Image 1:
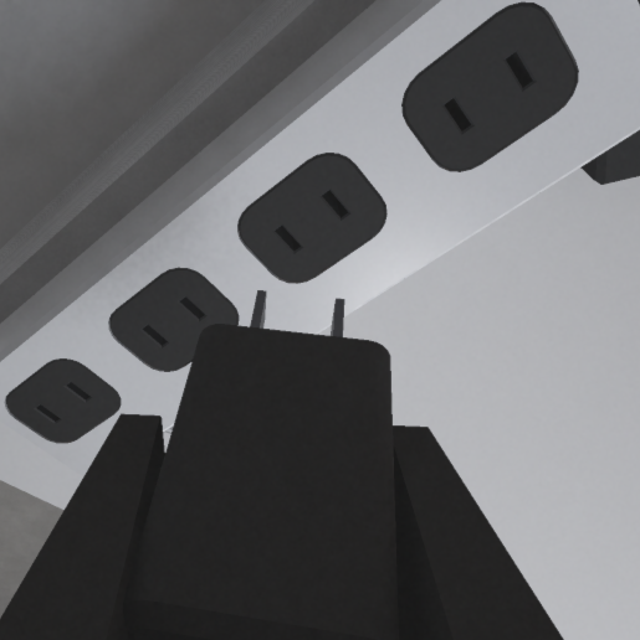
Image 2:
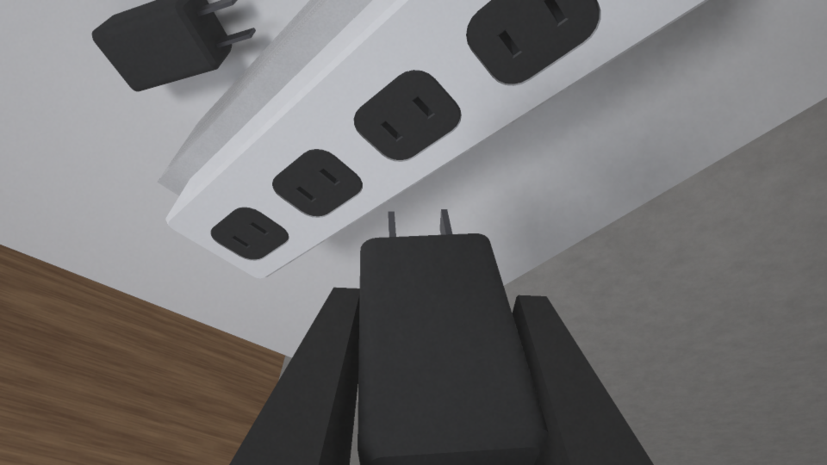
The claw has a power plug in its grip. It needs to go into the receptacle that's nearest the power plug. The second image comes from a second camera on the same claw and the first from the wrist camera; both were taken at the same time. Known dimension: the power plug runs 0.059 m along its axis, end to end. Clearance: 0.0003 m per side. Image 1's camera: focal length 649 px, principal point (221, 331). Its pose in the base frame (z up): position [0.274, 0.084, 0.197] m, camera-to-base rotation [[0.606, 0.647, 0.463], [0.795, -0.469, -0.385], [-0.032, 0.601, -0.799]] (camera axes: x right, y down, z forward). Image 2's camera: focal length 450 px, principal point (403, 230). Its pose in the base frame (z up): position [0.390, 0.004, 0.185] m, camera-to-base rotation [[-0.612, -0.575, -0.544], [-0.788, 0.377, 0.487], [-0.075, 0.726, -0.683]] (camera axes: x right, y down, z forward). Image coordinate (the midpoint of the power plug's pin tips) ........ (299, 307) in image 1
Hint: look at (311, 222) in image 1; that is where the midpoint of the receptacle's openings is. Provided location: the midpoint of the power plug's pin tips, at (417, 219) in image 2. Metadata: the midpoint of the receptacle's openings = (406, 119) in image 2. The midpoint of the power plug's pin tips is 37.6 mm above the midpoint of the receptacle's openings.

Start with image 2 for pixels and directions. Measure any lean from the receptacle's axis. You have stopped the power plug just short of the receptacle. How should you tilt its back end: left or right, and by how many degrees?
Left, 7°
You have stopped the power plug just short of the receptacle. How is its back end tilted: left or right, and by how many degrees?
Right, 7°
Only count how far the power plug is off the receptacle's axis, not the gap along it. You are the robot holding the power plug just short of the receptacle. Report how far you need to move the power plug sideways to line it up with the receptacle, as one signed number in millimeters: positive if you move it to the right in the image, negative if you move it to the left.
-5.5 mm
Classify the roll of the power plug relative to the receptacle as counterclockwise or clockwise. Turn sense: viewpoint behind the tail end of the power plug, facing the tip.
Clockwise
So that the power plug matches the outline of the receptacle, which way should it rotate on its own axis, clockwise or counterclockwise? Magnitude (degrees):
42° counterclockwise
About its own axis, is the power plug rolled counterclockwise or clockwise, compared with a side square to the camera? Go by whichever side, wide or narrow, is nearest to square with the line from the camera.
Clockwise
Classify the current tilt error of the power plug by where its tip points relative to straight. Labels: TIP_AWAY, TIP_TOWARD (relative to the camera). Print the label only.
TIP_AWAY
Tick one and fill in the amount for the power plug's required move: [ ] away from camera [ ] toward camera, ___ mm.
Toward camera, 3.2 mm
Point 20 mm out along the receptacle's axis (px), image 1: (319, 271)
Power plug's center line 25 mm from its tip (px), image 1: (284, 422)
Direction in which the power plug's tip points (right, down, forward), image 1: [0.17, -0.67, 0.73]
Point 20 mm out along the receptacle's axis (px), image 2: (401, 161)
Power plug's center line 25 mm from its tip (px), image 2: (427, 298)
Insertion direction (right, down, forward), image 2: [0.08, -0.73, 0.68]
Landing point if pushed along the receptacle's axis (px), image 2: (424, 130)
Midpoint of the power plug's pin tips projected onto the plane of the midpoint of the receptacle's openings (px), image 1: (288, 206)
